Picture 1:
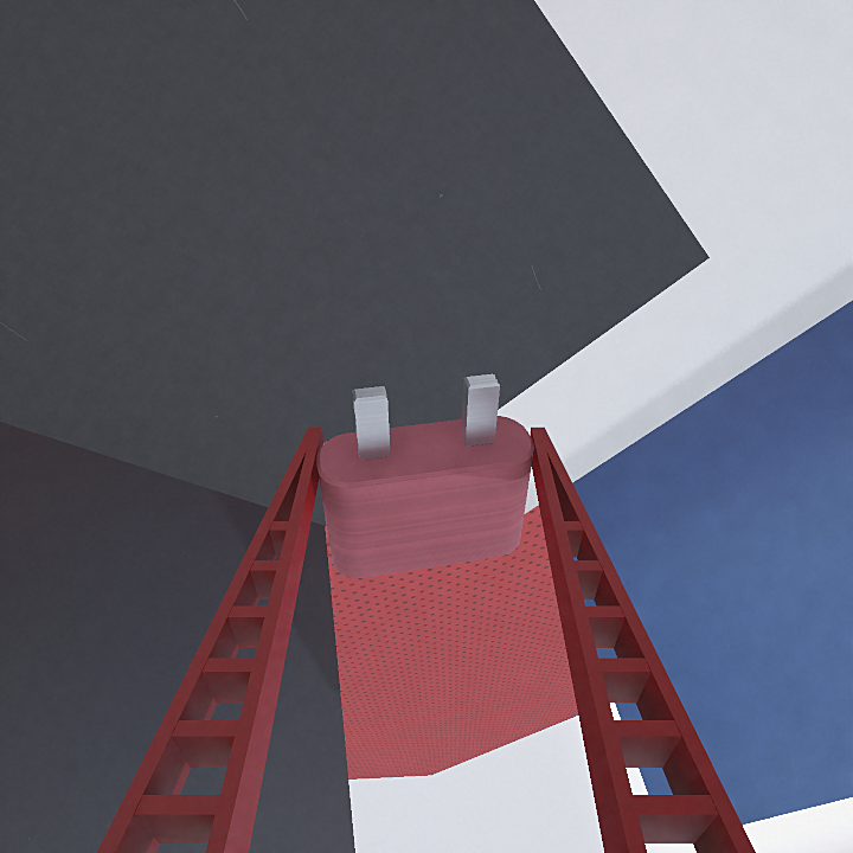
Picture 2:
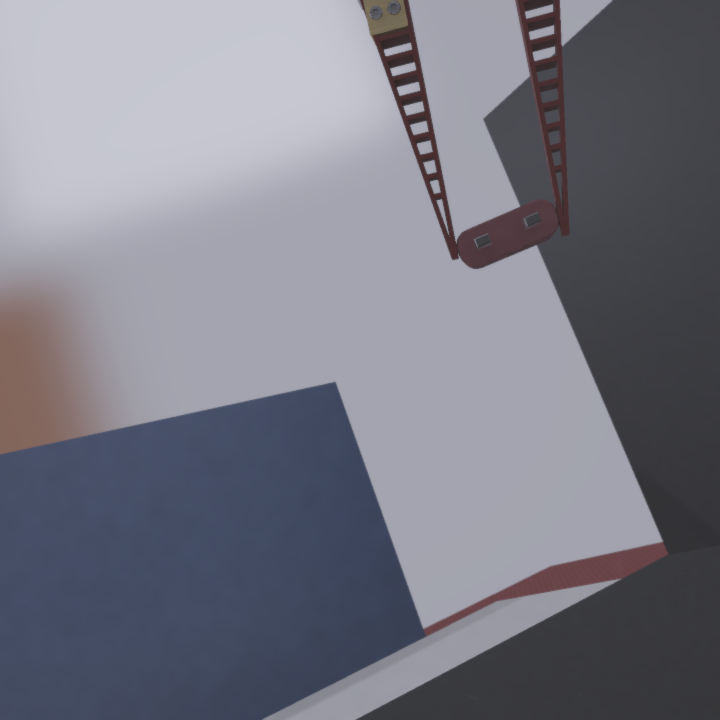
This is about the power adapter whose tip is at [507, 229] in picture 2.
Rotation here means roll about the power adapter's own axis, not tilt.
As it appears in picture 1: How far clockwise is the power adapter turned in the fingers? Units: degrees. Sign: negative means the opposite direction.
-11.0
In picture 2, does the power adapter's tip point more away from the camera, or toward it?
toward
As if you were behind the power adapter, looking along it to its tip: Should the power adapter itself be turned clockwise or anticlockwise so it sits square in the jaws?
anticlockwise
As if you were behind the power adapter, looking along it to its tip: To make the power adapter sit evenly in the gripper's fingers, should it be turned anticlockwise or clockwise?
anticlockwise
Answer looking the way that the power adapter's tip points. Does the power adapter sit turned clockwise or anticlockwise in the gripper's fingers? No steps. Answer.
clockwise
